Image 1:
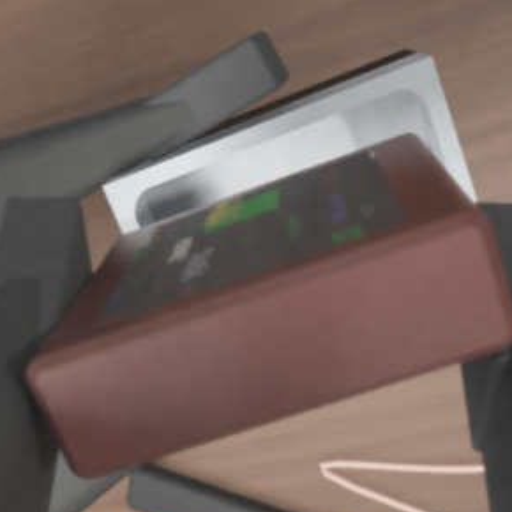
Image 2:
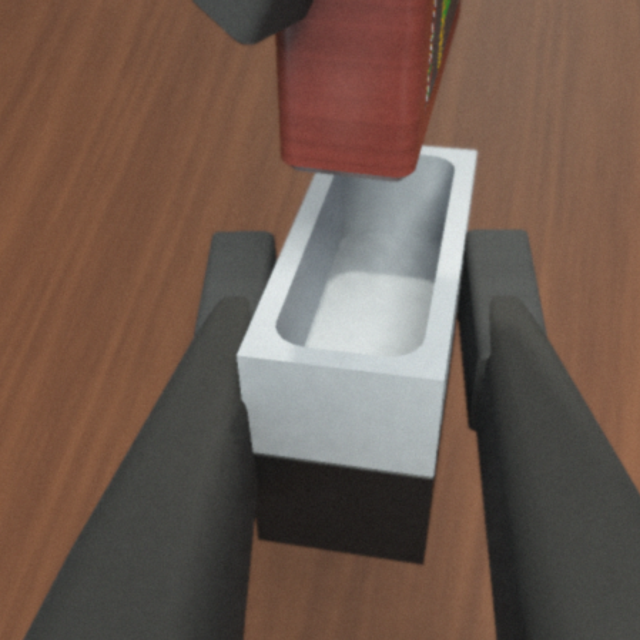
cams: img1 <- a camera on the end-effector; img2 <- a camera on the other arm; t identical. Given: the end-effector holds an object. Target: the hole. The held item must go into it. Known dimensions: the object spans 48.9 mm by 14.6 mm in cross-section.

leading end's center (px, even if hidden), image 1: (277, 228)
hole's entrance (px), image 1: (289, 193)
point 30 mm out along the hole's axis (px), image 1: (291, 227)
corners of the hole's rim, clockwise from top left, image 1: (126, 196), (419, 81), (454, 190), (169, 297)
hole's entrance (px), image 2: (376, 236)
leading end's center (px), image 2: (382, 84)
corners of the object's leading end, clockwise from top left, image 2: (368, 14), (450, 21), (401, 182), (290, 170)
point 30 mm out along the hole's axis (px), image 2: (382, 28)
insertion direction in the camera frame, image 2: [0.00, 0.74, 0.68]
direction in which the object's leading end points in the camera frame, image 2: [-0.01, 0.72, 0.69]
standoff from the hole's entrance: 24.0 mm
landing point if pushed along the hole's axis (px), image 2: (377, 245)
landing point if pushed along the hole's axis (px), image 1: (277, 201)
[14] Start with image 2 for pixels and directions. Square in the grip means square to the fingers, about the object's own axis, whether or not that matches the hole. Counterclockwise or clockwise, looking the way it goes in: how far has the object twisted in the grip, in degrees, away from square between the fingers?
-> counterclockwise, 21 degrees
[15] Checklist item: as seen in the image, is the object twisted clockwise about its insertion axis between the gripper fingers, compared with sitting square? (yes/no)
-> No
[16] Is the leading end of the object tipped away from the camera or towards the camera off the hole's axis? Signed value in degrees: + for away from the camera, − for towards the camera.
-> 1
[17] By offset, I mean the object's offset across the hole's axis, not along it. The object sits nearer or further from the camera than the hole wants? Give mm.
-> Nearer, 2.5 mm.
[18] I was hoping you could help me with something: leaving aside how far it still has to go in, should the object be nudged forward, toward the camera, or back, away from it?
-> back
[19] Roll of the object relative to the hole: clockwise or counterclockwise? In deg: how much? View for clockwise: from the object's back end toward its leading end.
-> 1° clockwise
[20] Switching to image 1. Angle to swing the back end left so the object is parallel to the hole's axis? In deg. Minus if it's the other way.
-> -1
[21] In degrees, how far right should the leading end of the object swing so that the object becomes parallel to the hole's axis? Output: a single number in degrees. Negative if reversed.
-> -1
